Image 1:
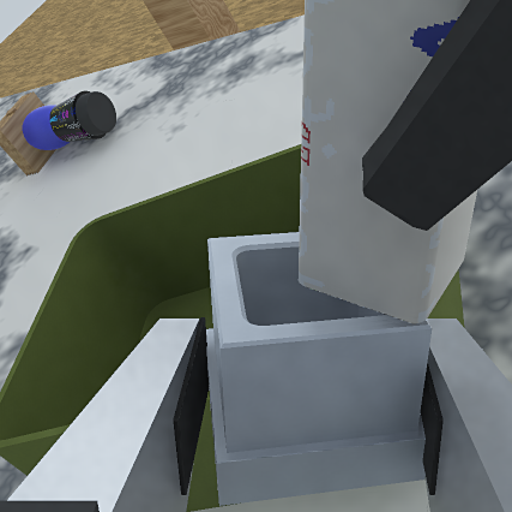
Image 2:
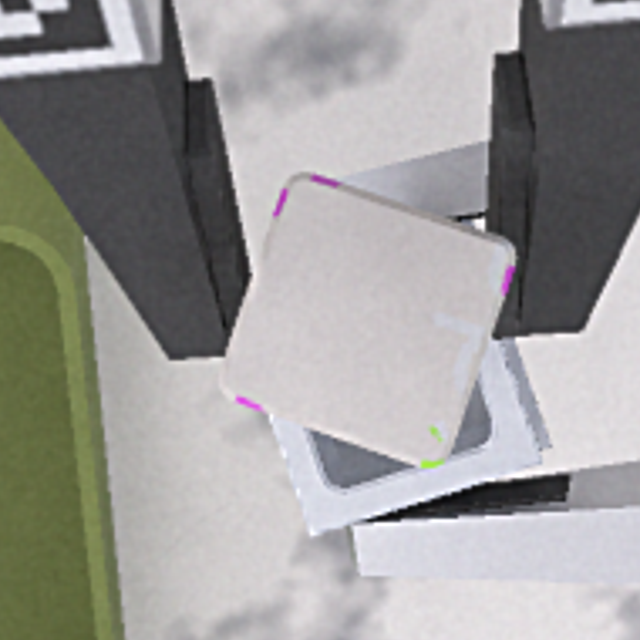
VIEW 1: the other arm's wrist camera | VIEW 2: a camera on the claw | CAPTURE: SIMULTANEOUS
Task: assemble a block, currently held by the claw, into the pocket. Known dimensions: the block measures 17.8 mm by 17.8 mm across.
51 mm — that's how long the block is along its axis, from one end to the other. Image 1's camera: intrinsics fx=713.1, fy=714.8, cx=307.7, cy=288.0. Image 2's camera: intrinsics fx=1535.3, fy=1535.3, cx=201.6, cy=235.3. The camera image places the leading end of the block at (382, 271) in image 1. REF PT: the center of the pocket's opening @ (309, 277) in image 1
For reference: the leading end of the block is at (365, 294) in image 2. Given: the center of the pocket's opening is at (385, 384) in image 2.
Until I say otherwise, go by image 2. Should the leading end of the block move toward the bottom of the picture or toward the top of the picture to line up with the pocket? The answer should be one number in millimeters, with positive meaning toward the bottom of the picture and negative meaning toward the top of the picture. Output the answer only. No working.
10
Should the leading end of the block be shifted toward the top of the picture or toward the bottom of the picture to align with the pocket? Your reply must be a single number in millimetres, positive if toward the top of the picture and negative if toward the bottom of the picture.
-10
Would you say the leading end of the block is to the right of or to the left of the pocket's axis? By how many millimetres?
left, 2 mm
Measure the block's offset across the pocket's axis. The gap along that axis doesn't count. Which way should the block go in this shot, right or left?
It should go right.
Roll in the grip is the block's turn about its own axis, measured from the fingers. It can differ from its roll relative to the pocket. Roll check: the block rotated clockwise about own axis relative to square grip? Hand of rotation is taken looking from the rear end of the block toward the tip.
yes
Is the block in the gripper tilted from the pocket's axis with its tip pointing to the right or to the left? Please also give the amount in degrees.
left, 3°
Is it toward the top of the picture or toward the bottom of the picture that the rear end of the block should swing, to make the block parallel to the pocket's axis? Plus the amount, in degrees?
down, 1°
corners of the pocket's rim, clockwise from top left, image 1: (234, 247), (360, 238), (395, 311), (248, 324)
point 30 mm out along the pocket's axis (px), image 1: (315, 51)
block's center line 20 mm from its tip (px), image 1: (398, 133)
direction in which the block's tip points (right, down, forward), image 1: [-0.03, 0.80, 0.60]
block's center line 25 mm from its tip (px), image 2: (365, 304)
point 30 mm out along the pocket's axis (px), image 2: (369, 423)
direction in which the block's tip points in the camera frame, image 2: [0.11, 0.00, 0.99]
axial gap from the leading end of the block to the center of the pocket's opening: 1 mm
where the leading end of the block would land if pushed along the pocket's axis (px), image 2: (366, 294)
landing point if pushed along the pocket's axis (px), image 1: (382, 276)
